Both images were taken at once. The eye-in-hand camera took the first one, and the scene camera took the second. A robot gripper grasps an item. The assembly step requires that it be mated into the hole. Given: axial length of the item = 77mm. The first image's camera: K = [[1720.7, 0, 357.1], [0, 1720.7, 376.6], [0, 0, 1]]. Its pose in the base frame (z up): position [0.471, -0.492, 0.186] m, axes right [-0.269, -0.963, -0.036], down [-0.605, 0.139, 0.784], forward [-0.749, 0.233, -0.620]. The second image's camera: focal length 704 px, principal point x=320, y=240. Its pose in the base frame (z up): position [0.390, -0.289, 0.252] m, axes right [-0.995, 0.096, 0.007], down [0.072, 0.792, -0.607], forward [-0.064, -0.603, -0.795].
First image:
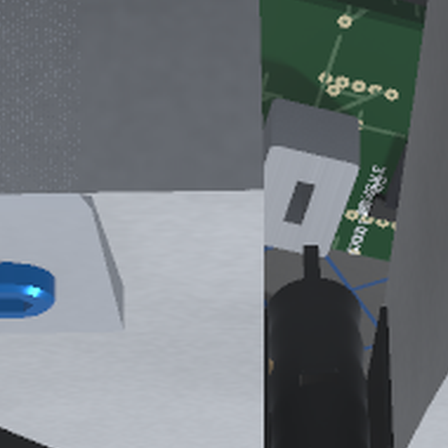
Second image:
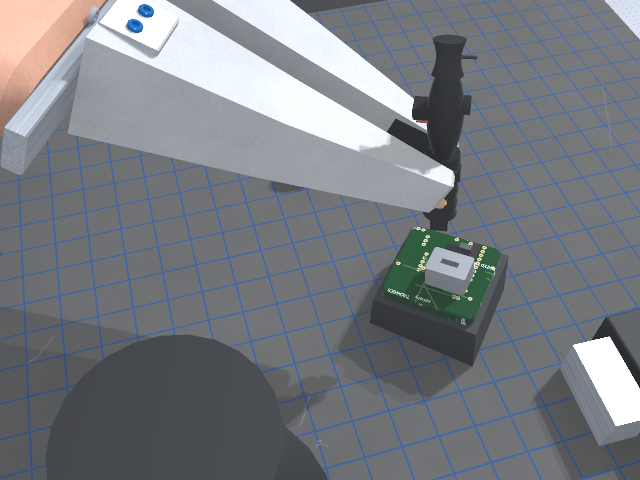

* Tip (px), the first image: x=310, y=264
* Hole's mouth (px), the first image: x=299, y=203
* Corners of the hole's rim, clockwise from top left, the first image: x=297, y=180, x=315, y=185, x=301, y=225, x=283, y=221
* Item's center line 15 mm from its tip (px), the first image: x=315, y=355
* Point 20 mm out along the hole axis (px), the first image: x=295, y=311
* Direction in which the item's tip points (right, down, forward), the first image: [-0.06, -0.71, 0.70]
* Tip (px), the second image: x=438, y=228
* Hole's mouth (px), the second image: x=449, y=263
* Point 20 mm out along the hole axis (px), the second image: x=451, y=228
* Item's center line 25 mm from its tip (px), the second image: x=441, y=176
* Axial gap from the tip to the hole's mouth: 17.0 mm
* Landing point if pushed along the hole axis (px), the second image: x=437, y=258
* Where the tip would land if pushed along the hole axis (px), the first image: x=313, y=174
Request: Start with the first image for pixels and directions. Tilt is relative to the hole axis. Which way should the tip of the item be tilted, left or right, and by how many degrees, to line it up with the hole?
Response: Right, 3 degrees
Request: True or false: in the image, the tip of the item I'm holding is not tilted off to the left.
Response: False
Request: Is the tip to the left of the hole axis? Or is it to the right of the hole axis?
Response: Right
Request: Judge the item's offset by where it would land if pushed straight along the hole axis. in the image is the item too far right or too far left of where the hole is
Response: too far right
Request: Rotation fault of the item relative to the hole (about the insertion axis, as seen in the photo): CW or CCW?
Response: CCW
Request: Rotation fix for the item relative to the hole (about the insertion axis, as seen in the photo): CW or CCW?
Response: CW
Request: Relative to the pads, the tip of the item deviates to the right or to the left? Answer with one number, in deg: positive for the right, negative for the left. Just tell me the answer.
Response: 0
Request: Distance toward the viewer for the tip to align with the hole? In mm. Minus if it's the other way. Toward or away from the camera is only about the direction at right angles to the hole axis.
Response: -4.7
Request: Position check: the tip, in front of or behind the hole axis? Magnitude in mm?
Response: 4.7 mm in front
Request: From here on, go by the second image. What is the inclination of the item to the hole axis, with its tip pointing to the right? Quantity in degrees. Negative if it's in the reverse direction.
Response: -1
